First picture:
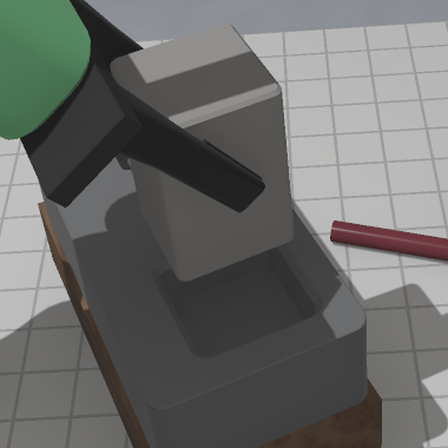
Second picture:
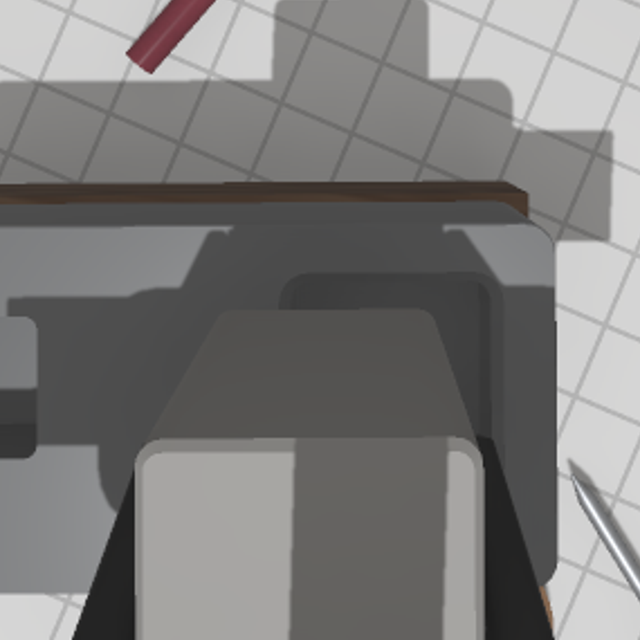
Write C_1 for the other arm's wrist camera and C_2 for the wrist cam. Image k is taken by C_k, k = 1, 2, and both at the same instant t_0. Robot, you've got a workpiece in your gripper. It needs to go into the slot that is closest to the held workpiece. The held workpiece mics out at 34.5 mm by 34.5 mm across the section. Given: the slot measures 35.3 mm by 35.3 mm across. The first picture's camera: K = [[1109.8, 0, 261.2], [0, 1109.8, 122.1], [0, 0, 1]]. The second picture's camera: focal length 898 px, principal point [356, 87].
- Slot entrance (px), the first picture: [235, 288]
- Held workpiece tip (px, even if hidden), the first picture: [215, 223]
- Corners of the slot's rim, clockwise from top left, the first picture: [155, 268], [266, 227], [320, 308], [201, 356]
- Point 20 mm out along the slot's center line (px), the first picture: [229, 238]
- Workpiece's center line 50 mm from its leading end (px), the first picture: [194, 82]
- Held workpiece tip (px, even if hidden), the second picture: [325, 417]
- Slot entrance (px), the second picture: [391, 385]
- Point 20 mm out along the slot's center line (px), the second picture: [397, 427]
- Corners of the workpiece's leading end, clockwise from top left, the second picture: [221, 314], [429, 313], [430, 520], [222, 522]
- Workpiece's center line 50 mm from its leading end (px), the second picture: [310, 601]
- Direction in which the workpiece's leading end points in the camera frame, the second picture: [0.00, 0.00, 1.00]
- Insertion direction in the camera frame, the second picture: [0.00, 0.01, 1.00]
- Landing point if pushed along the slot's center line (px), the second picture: [328, 384]
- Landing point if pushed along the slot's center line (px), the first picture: [221, 262]
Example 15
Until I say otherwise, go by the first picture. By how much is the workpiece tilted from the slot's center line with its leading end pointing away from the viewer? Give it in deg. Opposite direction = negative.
0.2
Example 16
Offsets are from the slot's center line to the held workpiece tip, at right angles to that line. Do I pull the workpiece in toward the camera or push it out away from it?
Pull it in toward the camera, 11 mm.
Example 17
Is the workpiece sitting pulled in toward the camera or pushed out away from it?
Pushed out away from the camera, 11 mm.
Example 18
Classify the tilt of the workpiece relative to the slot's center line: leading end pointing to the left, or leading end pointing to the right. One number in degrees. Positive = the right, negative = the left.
0.7
